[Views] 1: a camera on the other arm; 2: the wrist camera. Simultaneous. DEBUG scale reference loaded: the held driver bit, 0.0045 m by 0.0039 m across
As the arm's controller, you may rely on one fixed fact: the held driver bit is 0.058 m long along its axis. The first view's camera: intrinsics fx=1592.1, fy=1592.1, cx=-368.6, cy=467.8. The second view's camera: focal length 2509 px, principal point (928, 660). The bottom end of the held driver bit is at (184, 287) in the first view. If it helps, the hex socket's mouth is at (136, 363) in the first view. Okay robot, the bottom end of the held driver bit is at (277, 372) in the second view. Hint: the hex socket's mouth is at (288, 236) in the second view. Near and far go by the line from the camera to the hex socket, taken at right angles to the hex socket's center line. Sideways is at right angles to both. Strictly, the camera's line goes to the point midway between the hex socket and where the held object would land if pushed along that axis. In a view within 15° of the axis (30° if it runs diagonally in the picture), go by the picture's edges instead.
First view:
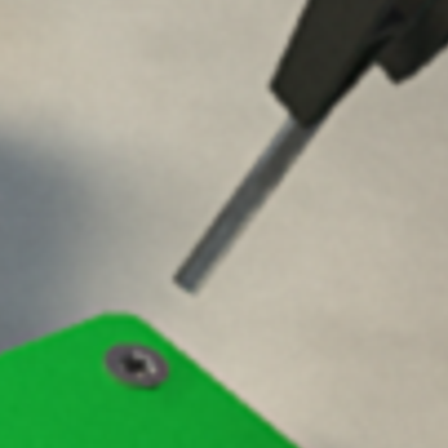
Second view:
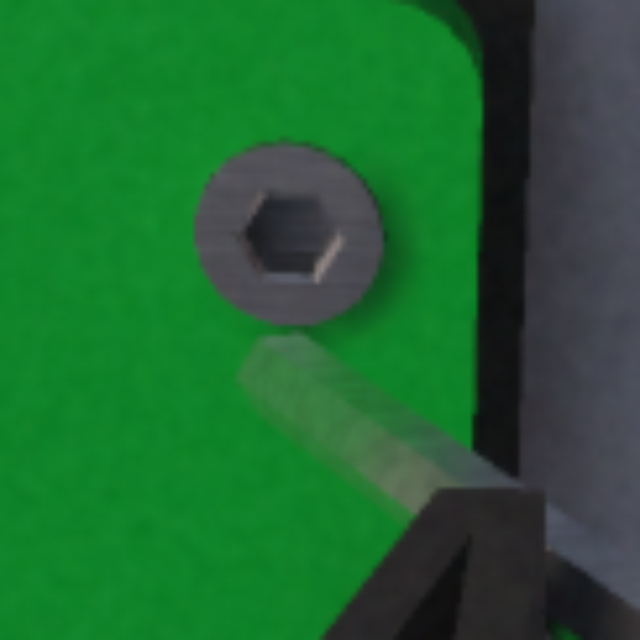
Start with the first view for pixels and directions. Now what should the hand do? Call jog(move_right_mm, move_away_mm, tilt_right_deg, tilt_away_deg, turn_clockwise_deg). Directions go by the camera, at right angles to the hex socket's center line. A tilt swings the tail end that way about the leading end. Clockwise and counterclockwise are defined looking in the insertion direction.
jog(-2.6, 0.9, -15, -22, 1)
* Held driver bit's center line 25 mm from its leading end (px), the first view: (290, 141)
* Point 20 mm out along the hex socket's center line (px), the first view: (174, 261)
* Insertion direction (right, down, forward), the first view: [-0.05, 0.71, 0.71]
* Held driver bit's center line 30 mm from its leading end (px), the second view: (569, 584)
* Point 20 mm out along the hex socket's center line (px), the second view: (255, 336)
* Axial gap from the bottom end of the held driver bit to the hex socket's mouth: 17 mm
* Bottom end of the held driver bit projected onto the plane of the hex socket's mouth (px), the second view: (303, 285)
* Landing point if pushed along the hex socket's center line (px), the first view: (152, 372)

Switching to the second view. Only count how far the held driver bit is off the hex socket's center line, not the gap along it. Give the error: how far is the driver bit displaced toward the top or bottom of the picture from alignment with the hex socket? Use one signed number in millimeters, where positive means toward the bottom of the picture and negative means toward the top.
+3 mm
